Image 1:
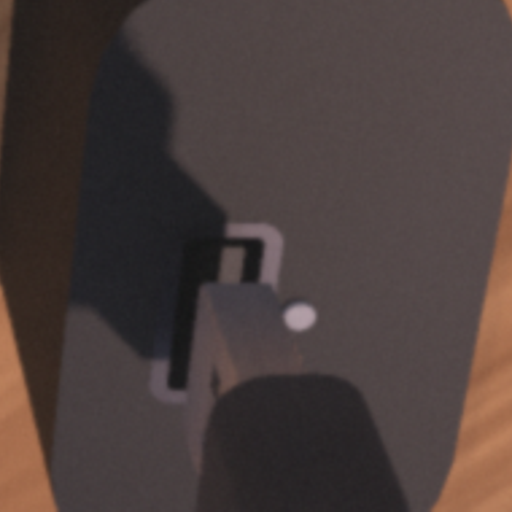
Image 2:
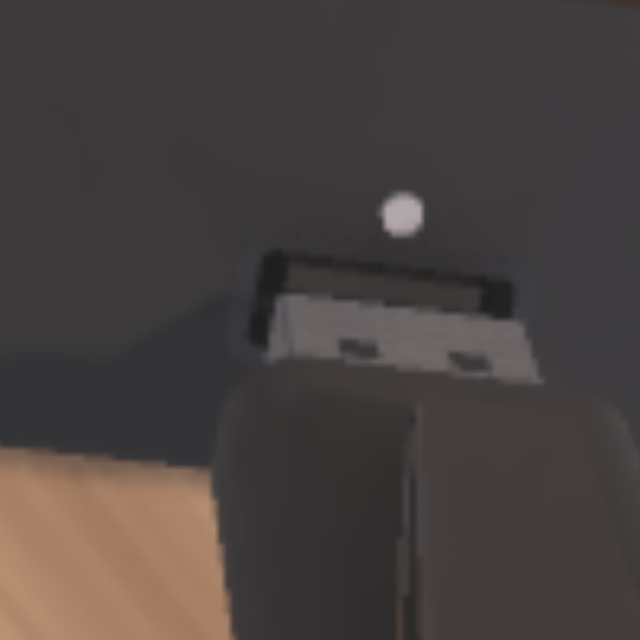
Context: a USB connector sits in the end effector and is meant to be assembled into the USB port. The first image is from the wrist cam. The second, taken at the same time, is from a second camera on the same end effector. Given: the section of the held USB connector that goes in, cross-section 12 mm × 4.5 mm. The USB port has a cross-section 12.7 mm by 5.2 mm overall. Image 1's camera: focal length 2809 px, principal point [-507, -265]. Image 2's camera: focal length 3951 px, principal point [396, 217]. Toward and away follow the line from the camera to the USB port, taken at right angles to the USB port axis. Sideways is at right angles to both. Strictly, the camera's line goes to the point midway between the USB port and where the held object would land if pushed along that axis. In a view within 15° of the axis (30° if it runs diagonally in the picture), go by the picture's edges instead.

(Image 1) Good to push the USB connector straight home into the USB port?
Yes. It's lined up and straight, so slide it straight in.
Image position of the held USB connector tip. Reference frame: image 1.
[225, 354]
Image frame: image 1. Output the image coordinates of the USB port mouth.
[214, 314]
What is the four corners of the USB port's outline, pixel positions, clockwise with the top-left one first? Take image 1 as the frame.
[184, 237], [266, 236], [244, 389], [165, 390]
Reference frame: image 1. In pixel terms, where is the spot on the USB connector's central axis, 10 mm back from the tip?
[264, 465]
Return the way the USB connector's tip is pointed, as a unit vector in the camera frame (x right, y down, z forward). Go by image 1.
[-0.01, -0.48, 0.88]
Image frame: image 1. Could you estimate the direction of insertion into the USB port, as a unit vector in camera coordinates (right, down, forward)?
[0.00, -0.48, 0.88]
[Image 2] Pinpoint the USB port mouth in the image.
[382, 312]
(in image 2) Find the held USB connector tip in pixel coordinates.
[392, 347]
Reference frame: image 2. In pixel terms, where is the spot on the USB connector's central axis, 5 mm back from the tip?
[404, 392]
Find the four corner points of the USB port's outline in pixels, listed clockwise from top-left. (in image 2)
[263, 248], [518, 280], [498, 375], [245, 345]
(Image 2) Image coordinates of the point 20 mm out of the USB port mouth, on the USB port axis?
[428, 504]
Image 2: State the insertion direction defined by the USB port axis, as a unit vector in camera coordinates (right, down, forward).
[-0.11, -0.40, 0.91]
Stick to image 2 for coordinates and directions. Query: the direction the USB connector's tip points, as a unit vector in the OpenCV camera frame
[-0.11, -0.39, 0.91]
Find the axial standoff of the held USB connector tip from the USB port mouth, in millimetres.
3.6 mm
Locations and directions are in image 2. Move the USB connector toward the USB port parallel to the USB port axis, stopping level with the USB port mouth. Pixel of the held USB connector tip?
[385, 315]
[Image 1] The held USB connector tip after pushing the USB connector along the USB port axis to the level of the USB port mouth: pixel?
[212, 316]
